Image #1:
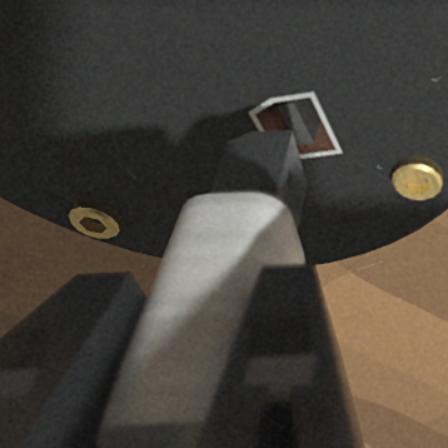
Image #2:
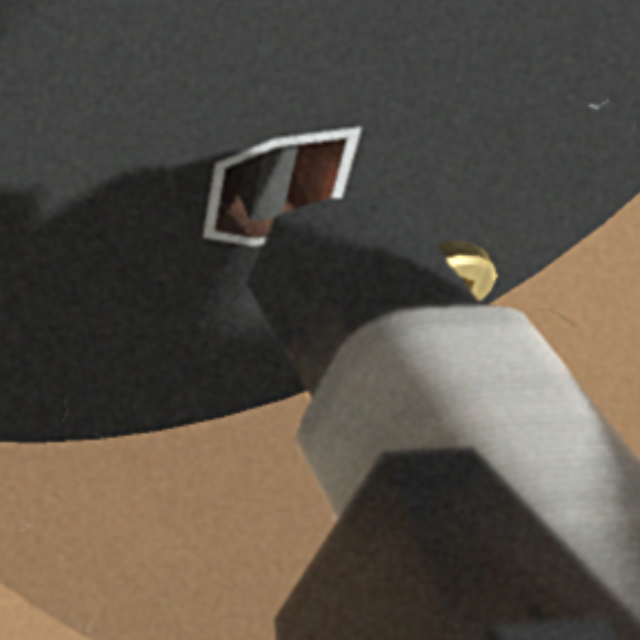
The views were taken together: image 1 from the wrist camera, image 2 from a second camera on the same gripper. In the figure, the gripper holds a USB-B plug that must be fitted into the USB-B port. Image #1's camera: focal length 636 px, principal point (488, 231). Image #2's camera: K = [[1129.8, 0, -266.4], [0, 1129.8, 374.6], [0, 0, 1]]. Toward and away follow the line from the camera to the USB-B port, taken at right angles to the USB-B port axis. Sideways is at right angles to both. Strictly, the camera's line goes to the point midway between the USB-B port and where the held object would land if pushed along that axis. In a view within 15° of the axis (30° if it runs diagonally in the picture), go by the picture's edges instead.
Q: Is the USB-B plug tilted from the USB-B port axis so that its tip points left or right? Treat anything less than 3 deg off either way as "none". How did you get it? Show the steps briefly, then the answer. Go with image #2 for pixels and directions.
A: Tip at (314, 245)
10 mm back along its center line: (386, 355)
If it were straight, that would be at (369, 361)
The difference has a component of 17.6 px right
At about 19.44 px/mm, that's 17.6 / 19.44 = 0.9 mm
Its rear end leans asin(0.9 / 10) = 5° that way, so its tip points left
=> left
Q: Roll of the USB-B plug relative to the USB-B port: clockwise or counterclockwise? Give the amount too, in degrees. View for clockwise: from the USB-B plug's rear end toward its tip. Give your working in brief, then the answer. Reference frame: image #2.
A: Across its tip, its midline runs from (258, 247) to (369, 243)
Matched to the USB-B port, that would run from (256, 256) to (372, 235)
So it's rolled about 11° clockwise
=> clockwise, 11 deg
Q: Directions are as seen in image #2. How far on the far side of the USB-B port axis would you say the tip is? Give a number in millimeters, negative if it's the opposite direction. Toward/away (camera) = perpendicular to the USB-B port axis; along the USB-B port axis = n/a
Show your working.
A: Image #2: tip at (314, 245), USB-B port at (276, 192)
Image #1: tip at (267, 158), USB-B port at (294, 128)
Let g be the gap along the axis, d the offset away from image #2's camera, and s the offset to the right in image #2
s ≈ 0.7 mm
In image #2 it looks 4.1 mm out along the axis: 0.71 g + 0.7 d = 4.1
In image #1 it looks -1.7 mm across the axis (right is positive): 0.89 d + 0.46 s = -1.7
Solving: g = 8.0 mm, d = -2.3 mm
=> -2.3
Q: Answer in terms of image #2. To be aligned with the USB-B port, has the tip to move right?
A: no
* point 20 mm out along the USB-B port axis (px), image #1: (253, 252)
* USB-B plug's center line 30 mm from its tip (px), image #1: (203, 394)
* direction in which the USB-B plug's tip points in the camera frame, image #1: [-0.06, -0.72, 0.69]
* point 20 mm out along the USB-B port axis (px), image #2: (379, 412)
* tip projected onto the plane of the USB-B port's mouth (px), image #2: (276, 167)
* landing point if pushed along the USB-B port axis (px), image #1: (283, 114)
